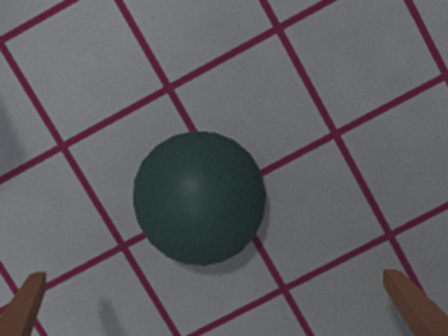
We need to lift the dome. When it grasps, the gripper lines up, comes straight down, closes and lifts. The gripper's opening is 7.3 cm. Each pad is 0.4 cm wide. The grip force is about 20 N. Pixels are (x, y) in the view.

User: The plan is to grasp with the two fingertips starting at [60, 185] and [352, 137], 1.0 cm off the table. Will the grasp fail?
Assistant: Yes.
